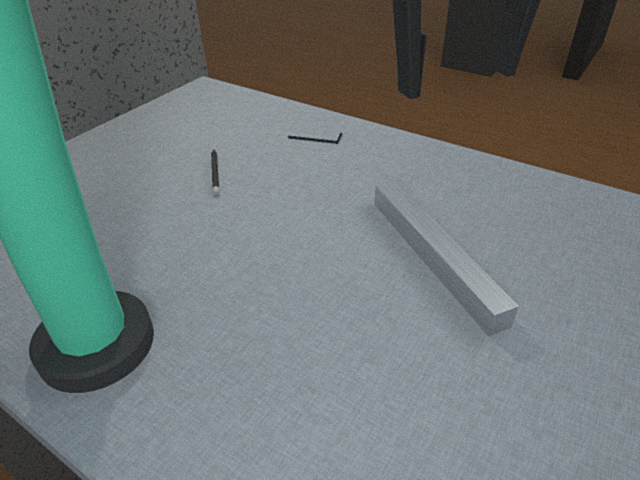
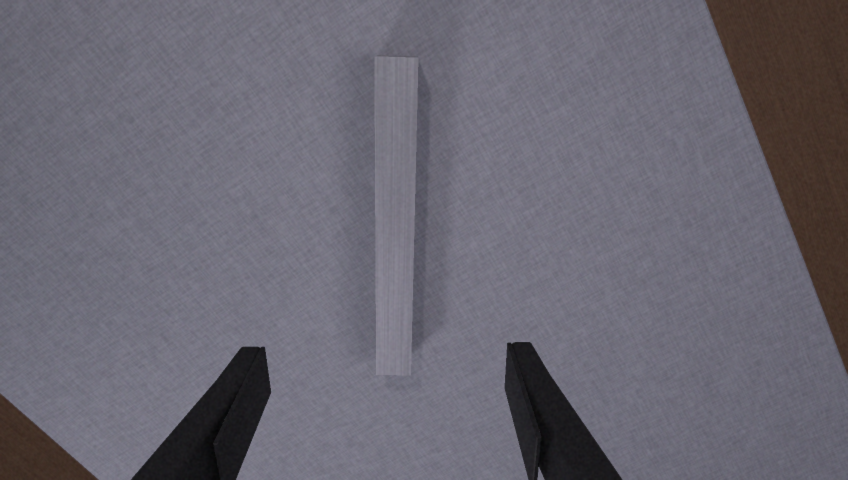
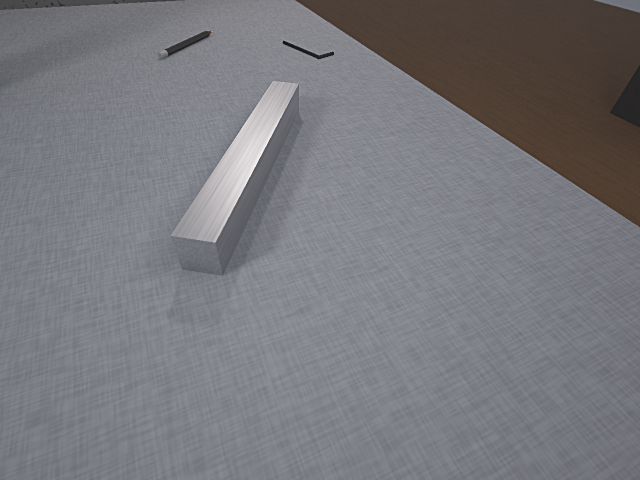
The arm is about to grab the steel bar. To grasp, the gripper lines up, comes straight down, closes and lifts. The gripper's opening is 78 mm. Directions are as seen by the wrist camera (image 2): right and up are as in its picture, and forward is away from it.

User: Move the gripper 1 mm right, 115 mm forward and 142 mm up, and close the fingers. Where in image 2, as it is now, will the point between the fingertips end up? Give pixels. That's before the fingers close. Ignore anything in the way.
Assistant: (404, 59)

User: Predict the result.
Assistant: It swings in the fingers, since they grip too far from its center of mass.
